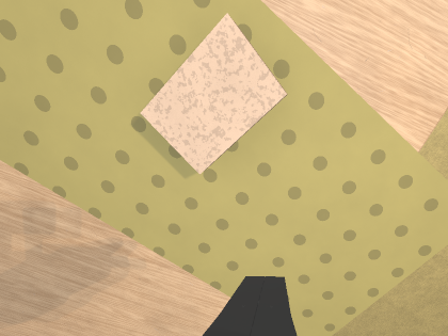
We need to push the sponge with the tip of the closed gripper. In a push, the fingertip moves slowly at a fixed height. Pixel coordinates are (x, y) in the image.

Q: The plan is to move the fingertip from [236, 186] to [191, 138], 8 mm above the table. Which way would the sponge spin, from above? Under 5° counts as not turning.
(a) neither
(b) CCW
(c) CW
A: c
